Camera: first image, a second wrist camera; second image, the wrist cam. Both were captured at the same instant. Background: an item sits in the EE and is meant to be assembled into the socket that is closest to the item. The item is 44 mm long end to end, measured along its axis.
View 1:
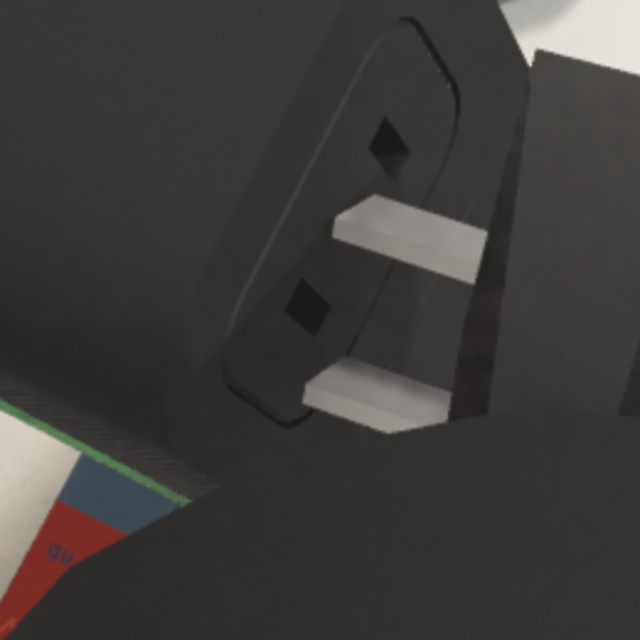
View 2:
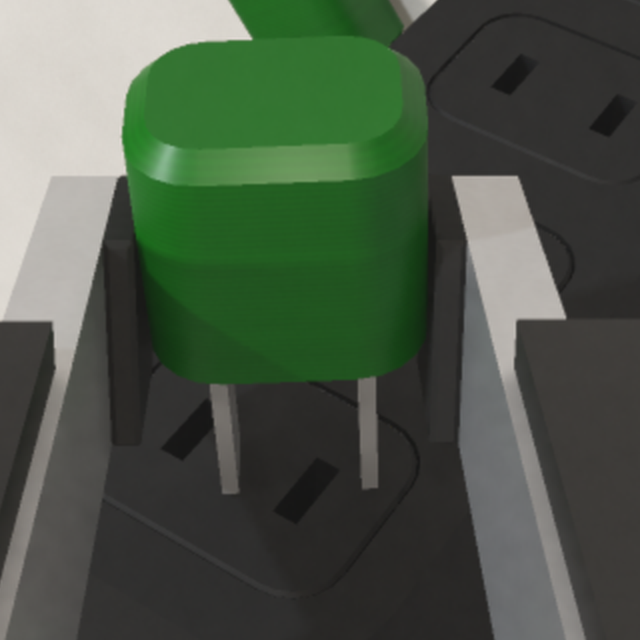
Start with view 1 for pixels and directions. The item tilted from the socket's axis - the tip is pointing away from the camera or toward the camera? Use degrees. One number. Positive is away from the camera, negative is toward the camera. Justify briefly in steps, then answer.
Tip at [333, 297]
10 mm back along its center line: [463, 340]
If it were straight, that would be at [458, 351]
The difference has a component of 0.8 px away from the camera
At about 4.4 px/mm, that's 0.8 / 4.4 = 0.2 mm
Its tail end leans asin(0.2 / 10) = 1° that way, so its tip points toward the camera
Answer: -1
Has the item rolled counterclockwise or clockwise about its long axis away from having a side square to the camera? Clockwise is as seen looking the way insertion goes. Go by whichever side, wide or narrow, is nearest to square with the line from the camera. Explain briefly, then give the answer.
Across its tip, its midline runs from [317, 386] to [350, 203]
Square to the camera, that would run from [300, 392] to [366, 202]
So it's rolled about 24° counterclockwise
Answer: Counterclockwise
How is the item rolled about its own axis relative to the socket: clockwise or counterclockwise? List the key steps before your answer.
Across its tip, its midline runs from [317, 386] to [350, 203]
Matched to the socket, that would run from [295, 389] to [371, 205]
So it's rolled about 34° counterclockwise
Answer: Counterclockwise
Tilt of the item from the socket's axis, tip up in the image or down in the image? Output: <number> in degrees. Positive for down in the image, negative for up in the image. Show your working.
Tip at [333, 297]
10 mm back along its center line: [463, 340]
If it were straight, that would be at [458, 351]
The difference has a component of 11.7 px up in the image
At about 14.41 px/mm, that's 11.7 / 14.41 = 0.8 mm
Its tail end leans asin(0.8 / 10) = 5° that way, so its tip points down in the image
Answer: +5
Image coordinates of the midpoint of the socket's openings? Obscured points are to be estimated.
[349, 228]
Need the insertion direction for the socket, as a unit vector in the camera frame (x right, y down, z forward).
[-0.90, -0.38, 0.23]
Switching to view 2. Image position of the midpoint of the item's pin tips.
[300, 467]
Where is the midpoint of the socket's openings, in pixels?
[250, 459]
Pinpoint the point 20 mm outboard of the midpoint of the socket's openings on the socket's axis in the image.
[249, 314]
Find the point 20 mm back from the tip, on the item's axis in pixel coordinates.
[289, 313]
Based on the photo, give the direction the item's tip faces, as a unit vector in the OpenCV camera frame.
[0.04, 0.74, 0.67]
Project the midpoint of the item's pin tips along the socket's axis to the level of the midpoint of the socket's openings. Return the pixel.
[300, 471]
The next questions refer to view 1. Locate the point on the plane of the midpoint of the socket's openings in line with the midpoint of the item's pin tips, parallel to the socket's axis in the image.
[324, 293]
